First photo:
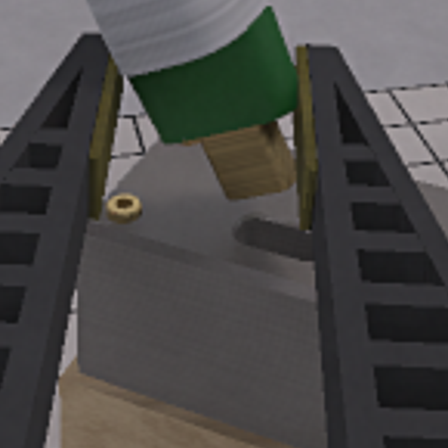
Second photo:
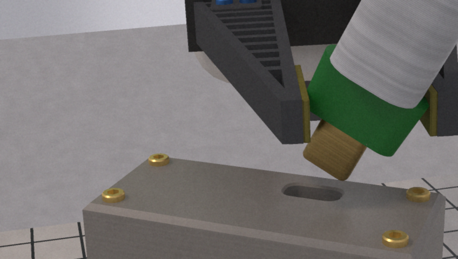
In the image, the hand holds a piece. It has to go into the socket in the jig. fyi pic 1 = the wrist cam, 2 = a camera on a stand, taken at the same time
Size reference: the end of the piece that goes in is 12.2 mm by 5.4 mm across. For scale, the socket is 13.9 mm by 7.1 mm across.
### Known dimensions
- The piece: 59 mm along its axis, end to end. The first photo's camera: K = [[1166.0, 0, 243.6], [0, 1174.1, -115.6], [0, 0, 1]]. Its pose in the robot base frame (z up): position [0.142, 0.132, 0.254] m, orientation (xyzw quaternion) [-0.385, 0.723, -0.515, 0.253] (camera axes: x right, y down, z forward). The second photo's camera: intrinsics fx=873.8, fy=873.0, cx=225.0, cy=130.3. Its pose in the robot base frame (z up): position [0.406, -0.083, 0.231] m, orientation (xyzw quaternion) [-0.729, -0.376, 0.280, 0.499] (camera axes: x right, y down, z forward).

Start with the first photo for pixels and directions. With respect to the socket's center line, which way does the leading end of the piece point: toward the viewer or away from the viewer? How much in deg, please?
9° toward
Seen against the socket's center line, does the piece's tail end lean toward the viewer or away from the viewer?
away
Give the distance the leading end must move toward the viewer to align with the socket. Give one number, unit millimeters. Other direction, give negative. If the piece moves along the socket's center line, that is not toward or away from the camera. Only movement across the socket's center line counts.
1.6
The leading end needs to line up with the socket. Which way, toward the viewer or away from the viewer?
toward
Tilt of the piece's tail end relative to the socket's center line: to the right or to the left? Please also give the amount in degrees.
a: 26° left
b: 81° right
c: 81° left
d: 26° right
a
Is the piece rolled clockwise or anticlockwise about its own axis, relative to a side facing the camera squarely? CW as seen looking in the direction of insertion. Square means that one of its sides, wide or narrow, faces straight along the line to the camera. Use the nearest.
clockwise
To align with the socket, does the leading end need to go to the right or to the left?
right
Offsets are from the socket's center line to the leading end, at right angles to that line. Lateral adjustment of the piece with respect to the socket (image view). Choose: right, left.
Right
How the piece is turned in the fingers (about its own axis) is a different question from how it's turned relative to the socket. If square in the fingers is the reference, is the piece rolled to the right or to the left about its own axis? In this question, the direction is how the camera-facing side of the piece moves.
left
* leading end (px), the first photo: [263, 187]
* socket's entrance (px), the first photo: [280, 236]
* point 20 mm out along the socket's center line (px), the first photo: [286, 120]
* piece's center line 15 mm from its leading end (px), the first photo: [223, 99]
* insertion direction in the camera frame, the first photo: [-0.03, 0.94, 0.34]
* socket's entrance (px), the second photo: [312, 191]
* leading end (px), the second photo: [325, 165]
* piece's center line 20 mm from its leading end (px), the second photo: [365, 96]
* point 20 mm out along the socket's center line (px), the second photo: [312, 112]
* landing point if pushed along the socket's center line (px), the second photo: [325, 194]
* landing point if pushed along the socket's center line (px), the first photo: [261, 228]
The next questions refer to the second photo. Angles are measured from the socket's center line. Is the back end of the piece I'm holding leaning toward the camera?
Yes.
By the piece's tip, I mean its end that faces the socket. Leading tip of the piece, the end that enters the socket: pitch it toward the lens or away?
Toward the lens
